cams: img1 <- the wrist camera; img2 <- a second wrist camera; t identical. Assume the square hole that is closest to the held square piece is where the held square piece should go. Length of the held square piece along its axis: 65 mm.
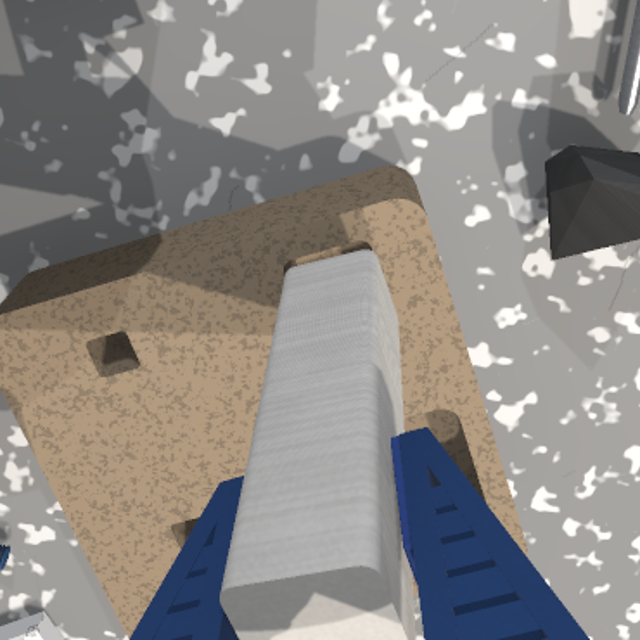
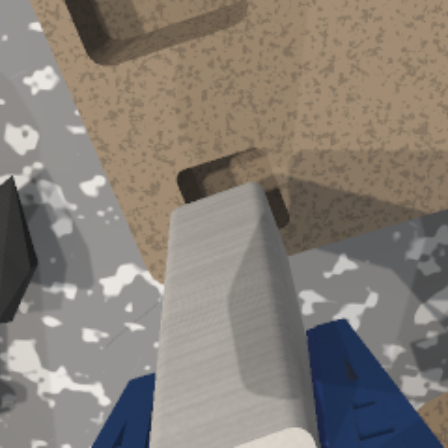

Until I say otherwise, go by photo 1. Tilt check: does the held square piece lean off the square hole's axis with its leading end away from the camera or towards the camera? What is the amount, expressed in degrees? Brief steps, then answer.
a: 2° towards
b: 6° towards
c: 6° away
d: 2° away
Leading end at [342, 297]
50 mm back along its center line: [327, 516]
If it were straight, that would be at [349, 487]
The difference has a component of 30.5 px away from the camera
At about 6.05 px/mm, that's 30.5 / 6.05 = 5.0 mm
Its rear end leans asin(5.0 / 50) = 6° that way, so its leading end points towards the camera
=> b
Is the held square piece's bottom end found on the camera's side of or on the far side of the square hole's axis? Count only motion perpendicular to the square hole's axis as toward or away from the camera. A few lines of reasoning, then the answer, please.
Photo 1: leading end at [342, 297], square hole at [337, 290]
Photo 2: leading end at [229, 237], square hole at [233, 199]
Let g be the gap along the axis, d the offset away from photo 1's camera, and s the offset to the right in photo 1
s ≈ 0.8 mm
In photo 1 it looks 1.5 mm out along the axis: 0.48 g + 0.87 d = 1.5
In photo 2 it looks 7.4 mm out along the axis: 0.51 g - 0.86 d + 0.07 s = 7.4
Solving: g = 9.0 mm, d = -3.2 mm
=> Camera's side
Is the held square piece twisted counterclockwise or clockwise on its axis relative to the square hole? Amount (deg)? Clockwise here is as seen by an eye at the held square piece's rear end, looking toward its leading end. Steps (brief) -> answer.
Across its leading end, its midline runs from [297, 308] to [387, 287]
Matched to the square hole, that would run from [297, 308] to [387, 287]
So it's rolled about 0°
=> 0°
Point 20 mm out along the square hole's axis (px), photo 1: [339, 342]
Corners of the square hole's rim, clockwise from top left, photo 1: [280, 263], [368, 237], [394, 316], [308, 340]
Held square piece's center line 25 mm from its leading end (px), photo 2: [235, 310]
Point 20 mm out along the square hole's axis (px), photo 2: [231, 256]
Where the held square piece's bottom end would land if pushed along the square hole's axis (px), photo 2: [230, 213]
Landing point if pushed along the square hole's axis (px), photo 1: [341, 276]
